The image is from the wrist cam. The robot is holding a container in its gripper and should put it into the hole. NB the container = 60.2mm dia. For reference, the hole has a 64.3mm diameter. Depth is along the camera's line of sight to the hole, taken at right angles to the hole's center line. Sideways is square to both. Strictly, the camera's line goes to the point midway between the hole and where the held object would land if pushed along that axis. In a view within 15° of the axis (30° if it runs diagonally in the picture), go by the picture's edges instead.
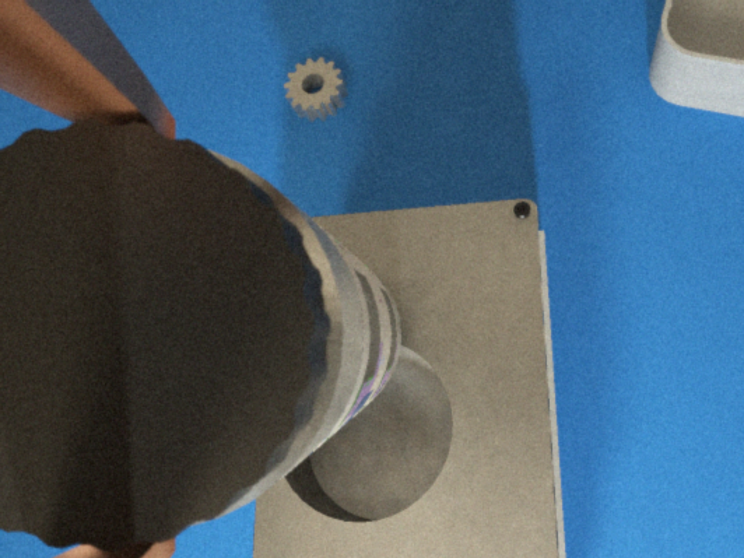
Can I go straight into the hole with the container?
No. Swing the container's rear end 8° up in the image and 15° away from the camera, pivoting on its leading end. Shift the container 18.8 mm down in the image and 28.9 mm towards the camera. Then slide it straight in.
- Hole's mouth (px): x=361, y=426
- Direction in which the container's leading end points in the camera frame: [0.00, 0.00, 1.00]
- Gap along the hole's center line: 9.7 mm
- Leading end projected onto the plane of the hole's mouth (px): x=325, y=342
